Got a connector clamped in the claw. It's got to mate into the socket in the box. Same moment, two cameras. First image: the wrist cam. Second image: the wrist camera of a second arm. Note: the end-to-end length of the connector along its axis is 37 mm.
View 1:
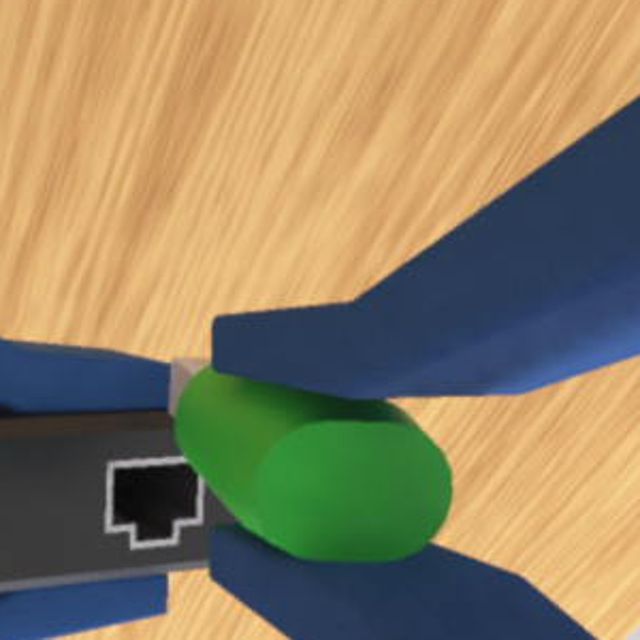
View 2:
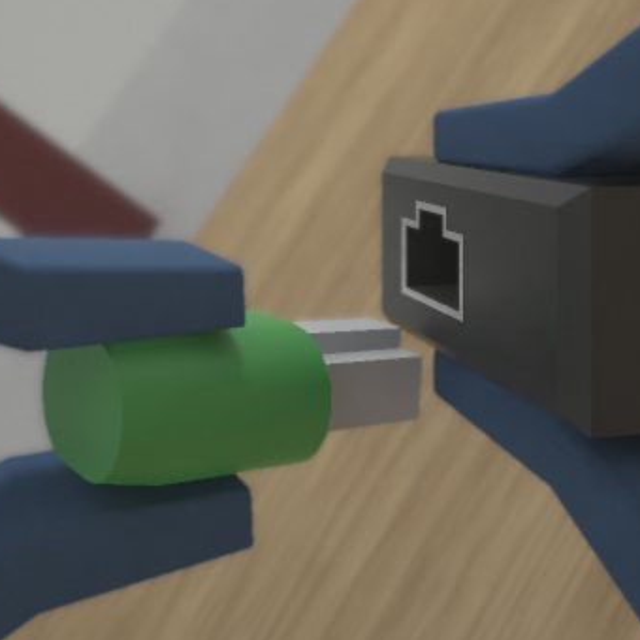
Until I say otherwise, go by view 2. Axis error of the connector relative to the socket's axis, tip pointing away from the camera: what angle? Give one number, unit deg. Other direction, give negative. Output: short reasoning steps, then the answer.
If it were straight, the connector would be seen about 67° from end-on
It's seen about 46° from end-on
Its back end leans 67 - 46 = 21° towards the camera, so its tip points away from the camera
=> 21
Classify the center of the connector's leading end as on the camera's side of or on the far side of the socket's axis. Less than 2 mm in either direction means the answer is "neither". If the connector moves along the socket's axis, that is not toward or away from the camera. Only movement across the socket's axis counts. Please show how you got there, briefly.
View 2: tip at (382, 372), socket at (431, 265)
View 1: tip at (219, 385), socket at (155, 493)
Let g be the gap along the axis, d the offset away from view 2's camera, and s the offset downward in view 2
s ≈ 10.8 mm
In view 2 it looks 6.1 mm out along the axis: 0.9 g + 0.44 d - 0.03 s = 6.1
In view 1 it looks -14.6 mm across the axis (down is positive): -0.62 d - 0.78 s = -14.6
Solving: g = 2.3 mm, d = 10.0 mm
=> Far side
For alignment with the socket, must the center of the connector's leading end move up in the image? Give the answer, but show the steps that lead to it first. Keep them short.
Tip at (382, 372), socket at (431, 265)
Gap along the axis ≈ 2.3 mm
Pushed straight in, it lands at (402, 371)
Its miss has a component of 104.5 px down in the image
Scale that way ≈ 9.69 px/mm
Offset = 104.5 / 9.69 = 10.8 mm
=> Yes
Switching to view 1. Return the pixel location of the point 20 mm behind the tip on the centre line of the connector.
(279, 433)
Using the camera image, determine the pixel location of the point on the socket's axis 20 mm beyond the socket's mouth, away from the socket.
(270, 542)
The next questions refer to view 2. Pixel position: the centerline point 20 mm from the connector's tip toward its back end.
(234, 386)
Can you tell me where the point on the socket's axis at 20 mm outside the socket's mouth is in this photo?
(243, 273)
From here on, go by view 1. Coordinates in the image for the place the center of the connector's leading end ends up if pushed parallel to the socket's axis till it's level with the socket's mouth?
(207, 382)
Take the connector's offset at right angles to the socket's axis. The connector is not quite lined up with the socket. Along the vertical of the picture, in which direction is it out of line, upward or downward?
Upward
